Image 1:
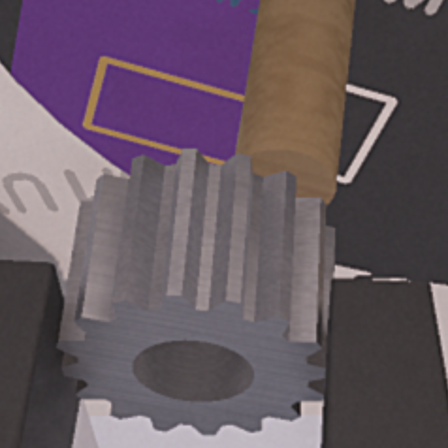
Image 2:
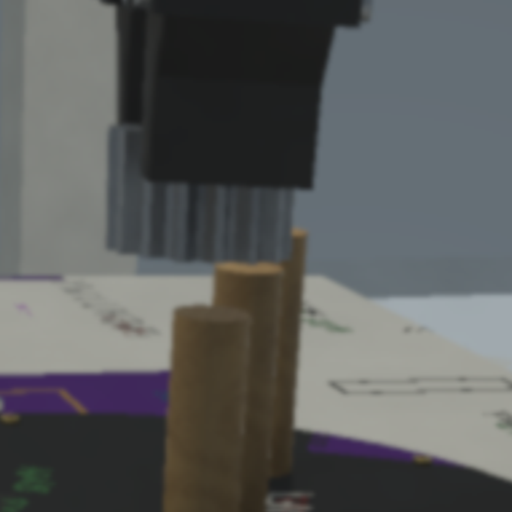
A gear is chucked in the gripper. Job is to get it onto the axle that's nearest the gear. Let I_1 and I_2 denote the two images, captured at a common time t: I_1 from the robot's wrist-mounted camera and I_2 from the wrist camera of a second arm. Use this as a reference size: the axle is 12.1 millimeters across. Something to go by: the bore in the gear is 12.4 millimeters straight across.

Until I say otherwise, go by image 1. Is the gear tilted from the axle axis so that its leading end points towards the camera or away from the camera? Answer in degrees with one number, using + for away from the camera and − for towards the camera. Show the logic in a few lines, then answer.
If it were straight, the gear would be seen about 54° from end-on
It's seen about 54° from end-on
Its tail end leans 54 - 54 = 0°
So: 0

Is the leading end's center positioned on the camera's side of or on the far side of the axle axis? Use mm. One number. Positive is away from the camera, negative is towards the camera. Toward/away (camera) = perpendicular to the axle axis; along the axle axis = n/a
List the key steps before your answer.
Image 1: leading end at [206, 233], axle at [283, 183]
Image 2: leading end at [198, 252], axle at [211, 312]
Let g be the gap along the axis, d the offset away from image 1's camera, and s the offset to the right in image 1
s ≈ -7.7 mm
In image 1 it looks 6.3 mm out along the axis: 0.78 g + 0.63 d + 0.02 s = 6.3
In image 2 it looks -2.5 mm across the axis (right is positive): 1.0 d - 0.04 s = -2.5
Solving: g = 10.5 mm, d = -2.8 mm
So: -2.8

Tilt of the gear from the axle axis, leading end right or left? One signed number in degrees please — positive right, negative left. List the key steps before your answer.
Leading end at [206, 233]
10 mm back along its center line: [199, 310]
If it were straight, that would be at [193, 309]
The difference has a component of 5.9 px right
At about 9.58 px/mm, that's 5.9 / 9.58 = 0.6 mm
Its tail end leans asin(0.6 / 10) = 3° that way, so its leading end points left
So: -3

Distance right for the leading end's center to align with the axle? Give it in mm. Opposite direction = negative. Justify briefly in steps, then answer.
Leading end at [206, 233], axle at [283, 183]
Gap along the axis ≈ 10.6 mm
Pushed straight on, it lands at [218, 158]
Its miss has a component of 67.8 px left
Scale that way ≈ 8.76 px/mm
Offset = 67.8 / 8.76 = 7.7 mm
So: 7.7

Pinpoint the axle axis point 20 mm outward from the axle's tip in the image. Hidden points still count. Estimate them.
[264, 330]

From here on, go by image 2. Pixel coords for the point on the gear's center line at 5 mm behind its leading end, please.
[199, 218]

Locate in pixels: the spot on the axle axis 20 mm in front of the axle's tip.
[218, 182]

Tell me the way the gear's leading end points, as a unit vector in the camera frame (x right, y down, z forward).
[-0.07, 0.95, 0.29]

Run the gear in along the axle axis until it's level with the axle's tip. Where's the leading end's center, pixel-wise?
[194, 322]
